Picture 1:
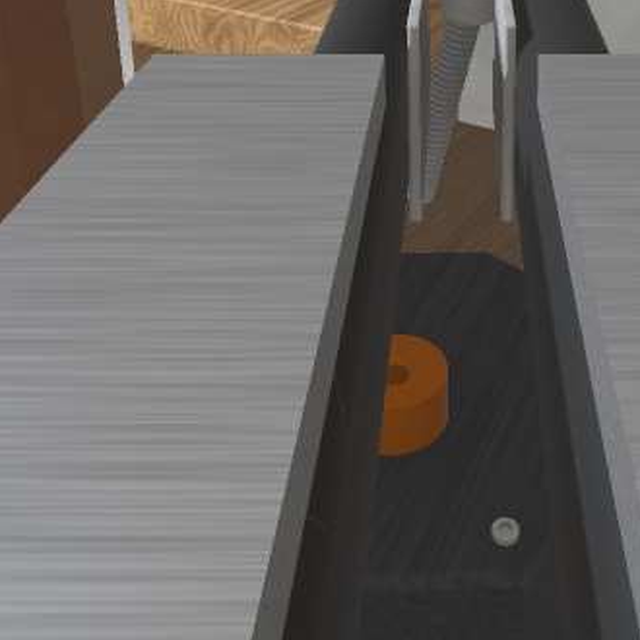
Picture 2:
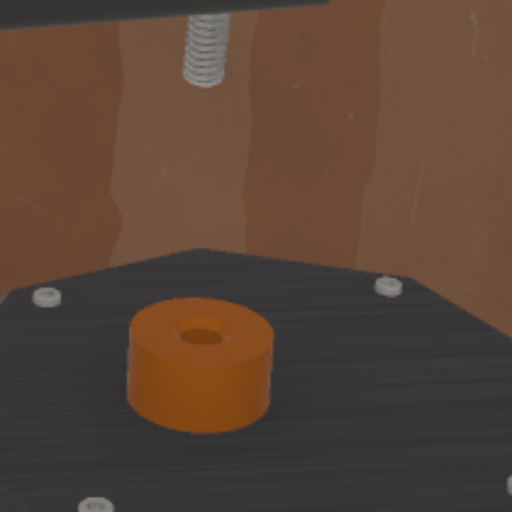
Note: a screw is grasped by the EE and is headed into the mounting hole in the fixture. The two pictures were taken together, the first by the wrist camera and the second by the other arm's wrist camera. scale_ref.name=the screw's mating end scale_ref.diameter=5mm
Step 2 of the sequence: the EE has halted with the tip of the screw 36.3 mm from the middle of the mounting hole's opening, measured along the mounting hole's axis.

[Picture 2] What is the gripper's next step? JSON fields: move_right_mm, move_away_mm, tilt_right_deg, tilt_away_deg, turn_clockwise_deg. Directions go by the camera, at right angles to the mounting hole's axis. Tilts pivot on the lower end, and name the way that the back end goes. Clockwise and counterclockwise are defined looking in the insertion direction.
{"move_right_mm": 1.8, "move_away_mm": 6.9, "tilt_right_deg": -2, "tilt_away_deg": 14, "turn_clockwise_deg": 0}
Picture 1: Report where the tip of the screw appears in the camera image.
x=417, y=193
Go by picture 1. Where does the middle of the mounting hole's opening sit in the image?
x=392, y=369
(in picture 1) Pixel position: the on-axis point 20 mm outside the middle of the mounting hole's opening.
x=390, y=266
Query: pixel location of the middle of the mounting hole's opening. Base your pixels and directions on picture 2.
x=201, y=330
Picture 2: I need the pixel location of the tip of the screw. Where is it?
x=203, y=76
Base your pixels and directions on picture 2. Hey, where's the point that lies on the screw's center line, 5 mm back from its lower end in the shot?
x=207, y=40
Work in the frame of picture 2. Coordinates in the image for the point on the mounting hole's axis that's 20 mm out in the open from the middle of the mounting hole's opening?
x=211, y=183
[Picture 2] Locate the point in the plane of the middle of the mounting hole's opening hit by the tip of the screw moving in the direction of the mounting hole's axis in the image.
x=185, y=355
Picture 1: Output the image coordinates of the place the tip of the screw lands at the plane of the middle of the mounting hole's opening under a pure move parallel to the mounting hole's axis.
x=420, y=391
